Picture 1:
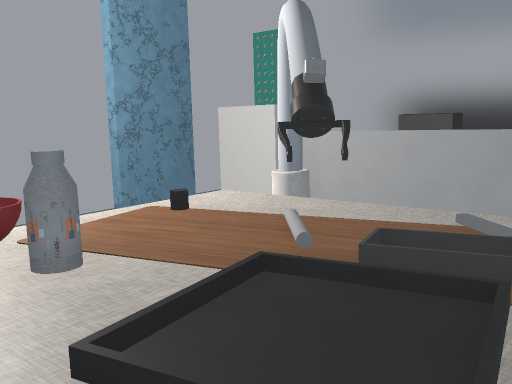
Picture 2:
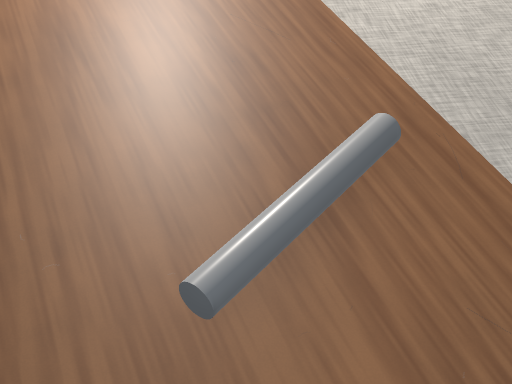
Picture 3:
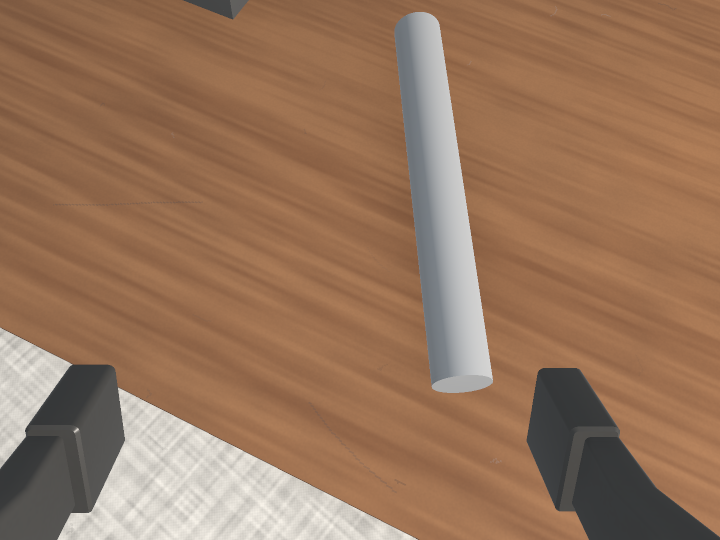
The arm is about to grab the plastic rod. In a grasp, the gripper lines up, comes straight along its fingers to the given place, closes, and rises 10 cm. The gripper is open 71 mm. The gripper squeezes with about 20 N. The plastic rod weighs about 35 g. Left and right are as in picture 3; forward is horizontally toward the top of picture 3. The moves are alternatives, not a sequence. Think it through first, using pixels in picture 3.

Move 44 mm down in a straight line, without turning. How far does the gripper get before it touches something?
Path of the gripper's tip: [329, 405] to [328, 454]
Height above the table: 86 mm to 42 mm
Nothing is in the way.
Answer: All the way

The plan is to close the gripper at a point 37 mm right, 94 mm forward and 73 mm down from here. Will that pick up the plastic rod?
Open fingertips: [339, 190] and [544, 194]
Their height above the table: 13 mm
Way in: clear.
The fingers overlap it by 16 mm from their tips.
Width at the pads: 17 mm
Once gripped, the pads press on it head-on.
Weight: about 35 g
Center of mass: [436, 181]
The pads can hold that.
Answer: Yes.

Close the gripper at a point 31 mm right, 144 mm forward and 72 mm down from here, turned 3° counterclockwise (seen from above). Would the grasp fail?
Open fingertips: [323, 81] and [509, 79]
Their height above the table: 13 mm
Way in: clear.
The fingers overlap it by 16 mm from their tips.
Width at the pads: 17 mm
Once gripped, the pads press on it head-on.
Weight: about 35 g
Center of mass: [436, 181]
The pads can hold that.
Answer: No.

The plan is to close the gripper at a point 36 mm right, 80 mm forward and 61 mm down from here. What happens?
Open fingertips: [335, 204] and [557, 208]
Their height above the table: 25 mm
Way in: clear.
Between the pads: nothing. They close 2 mm to the side of it.
Answer: The fingers miss it, and close on air.

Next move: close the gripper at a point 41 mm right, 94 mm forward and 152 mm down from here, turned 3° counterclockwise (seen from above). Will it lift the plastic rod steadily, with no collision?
Open fingertips: [343, 290] and [498, 285]
Their height above the table: -66 mm
Way in: a finger hits the table at [359, 475].
Answer: No.
